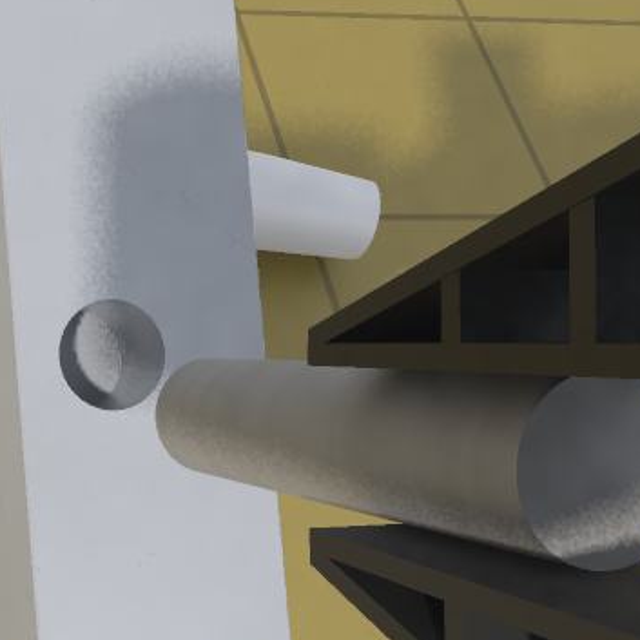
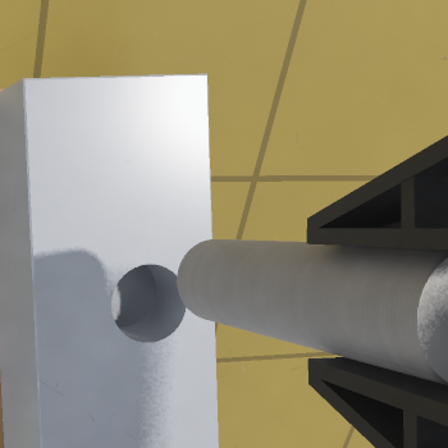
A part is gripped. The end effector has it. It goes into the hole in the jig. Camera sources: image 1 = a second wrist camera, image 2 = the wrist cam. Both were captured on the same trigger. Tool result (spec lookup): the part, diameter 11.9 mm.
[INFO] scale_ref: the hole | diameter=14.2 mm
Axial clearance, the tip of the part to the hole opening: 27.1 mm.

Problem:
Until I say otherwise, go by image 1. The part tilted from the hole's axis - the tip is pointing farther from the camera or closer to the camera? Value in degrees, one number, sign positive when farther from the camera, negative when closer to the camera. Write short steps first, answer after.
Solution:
Tip at (209, 415)
50 mm back along its center line: (585, 467)
If it were straight, that would be at (577, 414)
The difference has a component of 4.3 px farther from the camera
At about 14.61 px/mm, that's 4.3 / 14.61 = 0.3 mm
Its tail end leans asin(0.3 / 50) = 0° that way
Answer: 0

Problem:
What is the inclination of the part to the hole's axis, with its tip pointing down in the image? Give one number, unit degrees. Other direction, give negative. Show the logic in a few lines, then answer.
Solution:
Tip at (209, 415)
50 mm back along its center line: (585, 467)
If it were straight, that would be at (577, 414)
The difference has a component of 53.9 px down in the image
At about 16.8 px/mm, that's 53.9 / 16.8 = 3.2 mm
Its tail end leans asin(3.2 / 50) = 4° that way, so its tip points up in the image
Answer: -4

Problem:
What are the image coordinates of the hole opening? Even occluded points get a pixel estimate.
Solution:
(112, 354)

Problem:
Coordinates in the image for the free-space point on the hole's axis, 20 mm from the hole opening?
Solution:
(177, 344)

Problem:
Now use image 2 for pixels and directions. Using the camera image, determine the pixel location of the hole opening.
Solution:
(149, 303)

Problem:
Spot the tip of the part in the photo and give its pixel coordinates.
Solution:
(215, 279)

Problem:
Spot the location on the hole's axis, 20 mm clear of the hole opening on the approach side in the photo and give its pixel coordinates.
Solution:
(194, 323)

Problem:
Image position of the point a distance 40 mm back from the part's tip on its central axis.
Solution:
(391, 306)

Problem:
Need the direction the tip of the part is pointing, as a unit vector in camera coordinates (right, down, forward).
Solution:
[-0.19, 0.00, 0.98]

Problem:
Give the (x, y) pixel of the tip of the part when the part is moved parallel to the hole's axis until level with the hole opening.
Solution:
(149, 260)

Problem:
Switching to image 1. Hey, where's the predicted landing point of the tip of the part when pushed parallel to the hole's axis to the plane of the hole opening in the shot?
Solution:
(114, 415)

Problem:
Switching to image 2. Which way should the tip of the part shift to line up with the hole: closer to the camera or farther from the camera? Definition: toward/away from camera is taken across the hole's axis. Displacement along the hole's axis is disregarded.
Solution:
Farther
